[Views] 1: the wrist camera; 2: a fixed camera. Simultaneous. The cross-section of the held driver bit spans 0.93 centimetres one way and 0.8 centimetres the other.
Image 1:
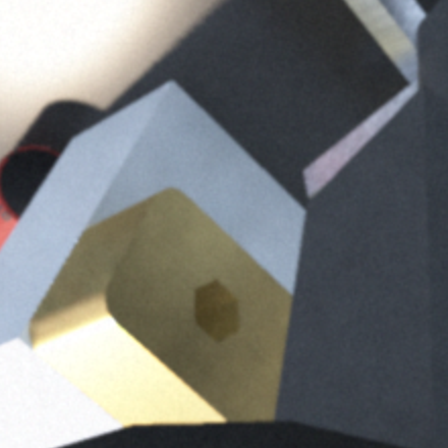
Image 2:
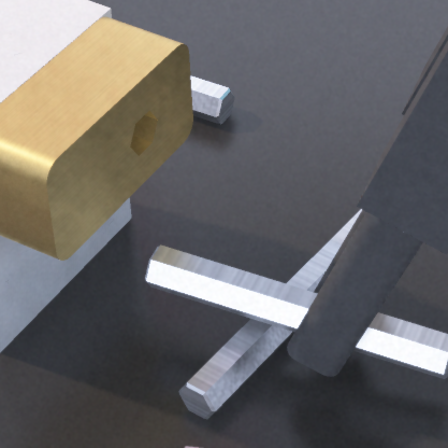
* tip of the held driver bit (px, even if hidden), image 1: [323, 189]
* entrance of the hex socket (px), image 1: [217, 310]
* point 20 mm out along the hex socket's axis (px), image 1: [313, 274]
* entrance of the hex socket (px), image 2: [144, 133]
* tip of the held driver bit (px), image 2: [153, 265]
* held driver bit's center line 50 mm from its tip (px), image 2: [382, 336]
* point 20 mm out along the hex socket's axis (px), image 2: [230, 165]
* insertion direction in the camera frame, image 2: [-0.90, -0.32, 0.30]
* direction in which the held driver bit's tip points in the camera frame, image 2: [-0.95, -0.28, 0.13]
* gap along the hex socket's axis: 4 mm
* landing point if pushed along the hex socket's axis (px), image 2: [136, 258]
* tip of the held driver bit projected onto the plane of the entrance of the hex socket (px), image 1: [305, 197]
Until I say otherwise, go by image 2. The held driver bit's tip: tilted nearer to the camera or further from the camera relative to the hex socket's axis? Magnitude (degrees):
nearer, 10°
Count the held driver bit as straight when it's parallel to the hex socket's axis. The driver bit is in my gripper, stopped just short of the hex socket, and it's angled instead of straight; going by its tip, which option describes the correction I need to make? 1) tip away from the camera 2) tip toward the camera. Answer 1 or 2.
1
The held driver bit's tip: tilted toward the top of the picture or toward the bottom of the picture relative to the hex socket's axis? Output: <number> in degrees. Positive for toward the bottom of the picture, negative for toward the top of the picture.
4
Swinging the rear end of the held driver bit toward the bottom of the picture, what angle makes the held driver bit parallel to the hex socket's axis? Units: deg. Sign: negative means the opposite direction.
4
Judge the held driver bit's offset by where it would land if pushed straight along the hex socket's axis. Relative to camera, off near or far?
Far
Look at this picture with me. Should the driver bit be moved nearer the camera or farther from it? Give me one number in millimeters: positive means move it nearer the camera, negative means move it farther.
+17 mm
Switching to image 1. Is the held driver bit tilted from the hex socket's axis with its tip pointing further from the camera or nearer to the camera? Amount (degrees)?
further, 1°
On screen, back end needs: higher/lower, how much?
Lower, 11°
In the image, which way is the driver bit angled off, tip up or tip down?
Tip down
